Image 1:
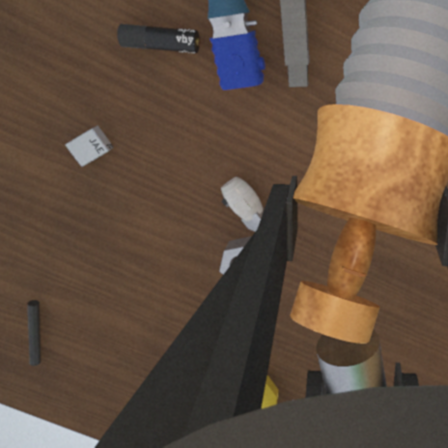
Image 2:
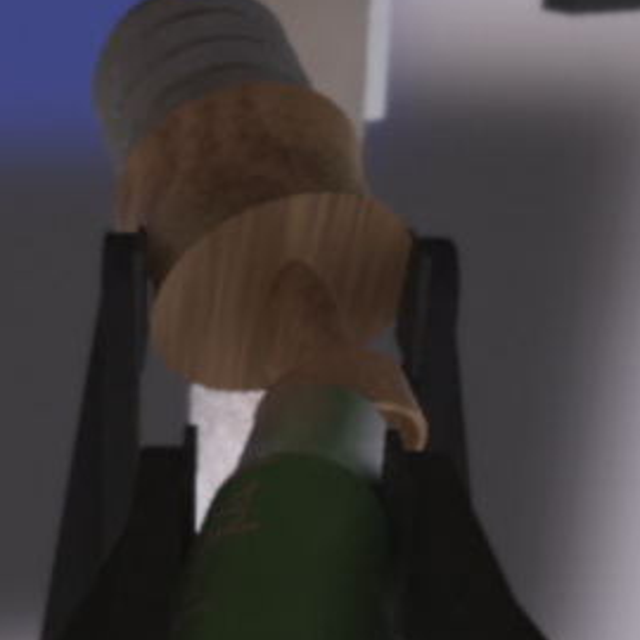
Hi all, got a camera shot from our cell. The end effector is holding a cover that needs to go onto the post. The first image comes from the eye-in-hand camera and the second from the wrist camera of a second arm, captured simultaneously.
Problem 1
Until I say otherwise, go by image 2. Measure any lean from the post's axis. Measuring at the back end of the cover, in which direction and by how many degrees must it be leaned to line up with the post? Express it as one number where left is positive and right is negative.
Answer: -29°

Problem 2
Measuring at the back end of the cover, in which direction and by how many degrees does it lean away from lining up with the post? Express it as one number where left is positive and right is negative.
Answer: +29°

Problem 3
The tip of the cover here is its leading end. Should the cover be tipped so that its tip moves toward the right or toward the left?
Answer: Its tip should move toward the left.

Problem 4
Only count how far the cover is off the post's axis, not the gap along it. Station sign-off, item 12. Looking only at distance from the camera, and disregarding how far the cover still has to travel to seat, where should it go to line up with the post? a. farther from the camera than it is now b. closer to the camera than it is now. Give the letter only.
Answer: b

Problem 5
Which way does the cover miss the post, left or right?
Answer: right

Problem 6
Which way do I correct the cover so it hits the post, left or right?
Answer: left

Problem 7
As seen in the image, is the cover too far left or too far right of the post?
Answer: Too far right

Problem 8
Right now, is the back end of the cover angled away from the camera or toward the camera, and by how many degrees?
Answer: Toward the camera, 28 degrees

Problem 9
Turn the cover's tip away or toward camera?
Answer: toward
